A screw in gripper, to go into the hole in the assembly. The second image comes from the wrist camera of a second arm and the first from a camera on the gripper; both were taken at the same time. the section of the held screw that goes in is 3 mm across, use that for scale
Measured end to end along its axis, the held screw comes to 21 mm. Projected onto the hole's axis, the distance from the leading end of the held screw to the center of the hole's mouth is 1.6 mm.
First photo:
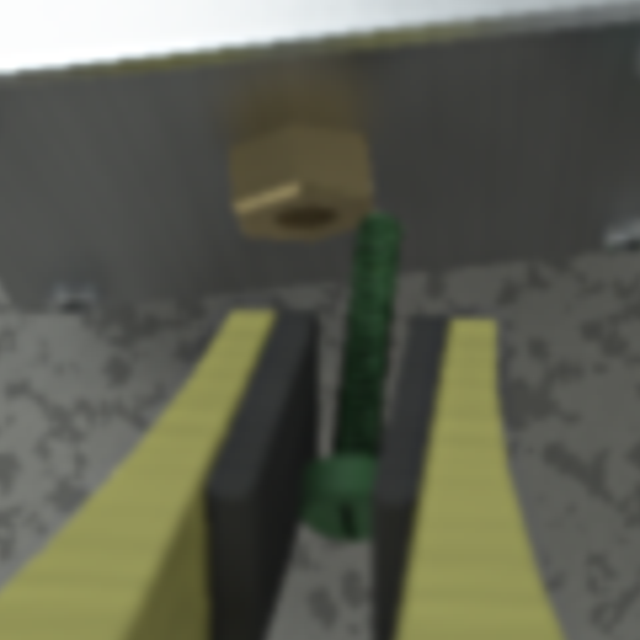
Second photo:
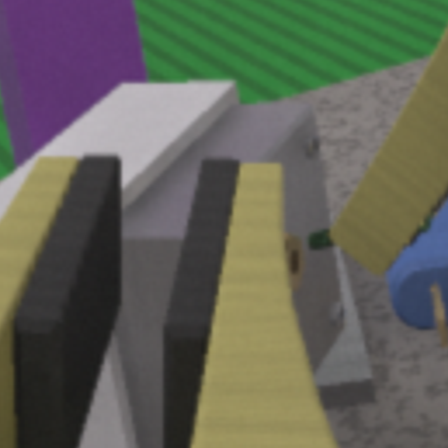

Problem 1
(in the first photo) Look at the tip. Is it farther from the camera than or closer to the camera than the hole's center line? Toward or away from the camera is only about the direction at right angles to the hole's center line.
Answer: closer

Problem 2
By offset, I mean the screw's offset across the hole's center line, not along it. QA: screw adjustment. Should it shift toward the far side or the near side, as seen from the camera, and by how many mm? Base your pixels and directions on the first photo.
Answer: Far side, 2 mm

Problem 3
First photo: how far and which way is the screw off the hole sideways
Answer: 5 mm right

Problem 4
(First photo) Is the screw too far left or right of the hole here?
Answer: right

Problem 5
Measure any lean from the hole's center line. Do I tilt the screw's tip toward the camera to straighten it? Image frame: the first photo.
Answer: Yes.

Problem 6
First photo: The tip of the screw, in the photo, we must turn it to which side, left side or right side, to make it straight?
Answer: left

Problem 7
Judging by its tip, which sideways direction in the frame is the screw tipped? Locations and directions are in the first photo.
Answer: Right
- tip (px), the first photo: (379, 226)
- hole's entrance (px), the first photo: (306, 217)
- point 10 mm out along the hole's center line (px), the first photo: (320, 367)
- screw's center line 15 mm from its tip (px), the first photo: (357, 428)
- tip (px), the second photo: (312, 241)
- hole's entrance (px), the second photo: (294, 262)
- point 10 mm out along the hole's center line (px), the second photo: (355, 263)
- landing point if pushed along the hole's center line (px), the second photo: (303, 241)
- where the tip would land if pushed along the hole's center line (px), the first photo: (377, 202)

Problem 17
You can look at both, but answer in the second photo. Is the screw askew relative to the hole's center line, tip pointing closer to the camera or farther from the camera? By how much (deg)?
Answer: Hard to tell from this view: somewhere between 9° farther and 37° farther. A closer look or another angle would help.
